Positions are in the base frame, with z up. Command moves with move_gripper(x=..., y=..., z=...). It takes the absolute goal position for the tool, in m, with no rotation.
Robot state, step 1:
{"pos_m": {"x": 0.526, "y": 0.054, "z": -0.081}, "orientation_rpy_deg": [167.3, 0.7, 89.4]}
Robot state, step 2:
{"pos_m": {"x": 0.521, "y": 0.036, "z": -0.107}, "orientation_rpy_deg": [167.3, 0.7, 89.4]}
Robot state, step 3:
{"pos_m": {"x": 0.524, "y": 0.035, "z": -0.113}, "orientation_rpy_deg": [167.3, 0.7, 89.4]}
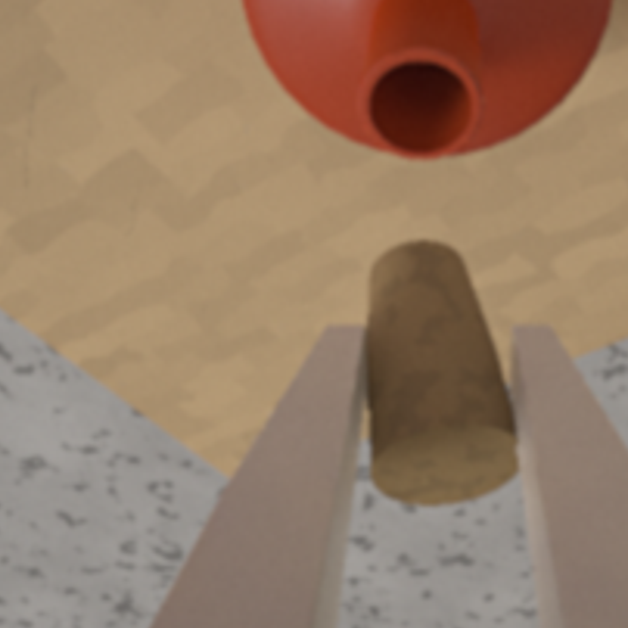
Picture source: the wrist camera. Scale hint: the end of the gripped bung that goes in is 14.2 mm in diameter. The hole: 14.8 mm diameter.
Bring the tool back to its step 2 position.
move_gripper(x=0.521, y=0.036, z=-0.107)
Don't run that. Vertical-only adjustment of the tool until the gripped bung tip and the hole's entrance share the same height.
move_gripper(x=0.524, y=0.035, z=-0.142)
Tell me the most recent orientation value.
[167.3, 0.7, 89.4]
